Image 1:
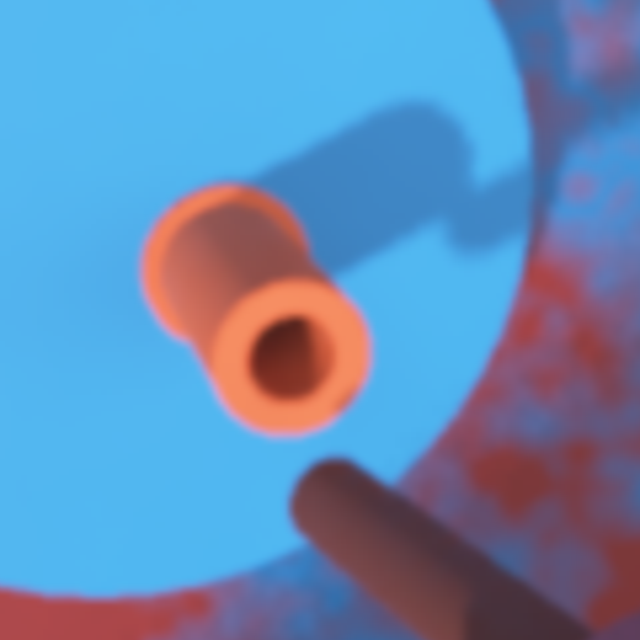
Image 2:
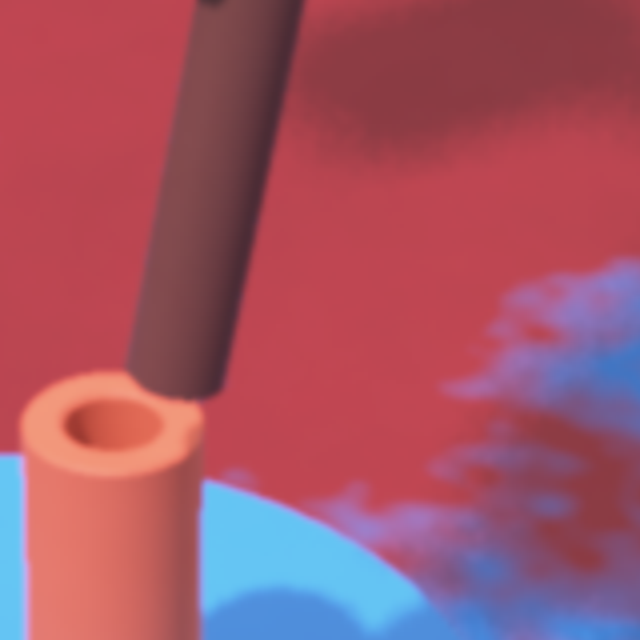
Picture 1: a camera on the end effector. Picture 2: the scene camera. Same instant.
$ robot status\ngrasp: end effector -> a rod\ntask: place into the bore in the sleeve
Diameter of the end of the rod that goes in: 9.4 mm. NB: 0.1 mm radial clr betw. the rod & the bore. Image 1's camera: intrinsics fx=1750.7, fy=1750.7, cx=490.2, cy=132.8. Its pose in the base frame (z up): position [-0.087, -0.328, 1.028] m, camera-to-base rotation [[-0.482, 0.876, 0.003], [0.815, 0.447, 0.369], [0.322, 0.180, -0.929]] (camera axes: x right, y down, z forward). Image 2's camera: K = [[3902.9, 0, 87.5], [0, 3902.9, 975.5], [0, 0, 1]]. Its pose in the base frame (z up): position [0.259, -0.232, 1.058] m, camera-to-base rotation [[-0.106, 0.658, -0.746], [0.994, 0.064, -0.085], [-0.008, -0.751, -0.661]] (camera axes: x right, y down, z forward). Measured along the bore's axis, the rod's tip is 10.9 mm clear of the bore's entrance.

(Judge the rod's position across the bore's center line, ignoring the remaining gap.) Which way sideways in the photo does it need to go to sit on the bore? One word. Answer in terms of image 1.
left

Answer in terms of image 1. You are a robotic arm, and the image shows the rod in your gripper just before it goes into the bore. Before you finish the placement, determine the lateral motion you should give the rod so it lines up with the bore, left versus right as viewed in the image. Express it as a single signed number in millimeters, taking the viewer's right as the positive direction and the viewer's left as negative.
-1 mm

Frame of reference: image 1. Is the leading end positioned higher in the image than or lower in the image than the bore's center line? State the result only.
Lower

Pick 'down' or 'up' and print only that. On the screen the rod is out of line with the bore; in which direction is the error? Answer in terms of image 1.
down

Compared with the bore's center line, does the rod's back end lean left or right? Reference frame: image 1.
Right

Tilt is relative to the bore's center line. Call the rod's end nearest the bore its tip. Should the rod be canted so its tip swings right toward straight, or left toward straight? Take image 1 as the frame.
Right
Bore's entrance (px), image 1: (293, 359)
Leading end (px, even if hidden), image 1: (327, 497)
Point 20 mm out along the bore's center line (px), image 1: (338, 421)
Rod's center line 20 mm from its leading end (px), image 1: (417, 567)
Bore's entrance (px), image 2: (113, 420)
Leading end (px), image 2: (173, 381)
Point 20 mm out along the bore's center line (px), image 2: (112, 237)
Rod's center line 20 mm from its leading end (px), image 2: (213, 182)
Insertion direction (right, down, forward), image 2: [0.01, 0.75, 0.66]
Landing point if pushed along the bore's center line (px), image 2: (173, 480)
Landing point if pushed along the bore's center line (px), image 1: (303, 460)
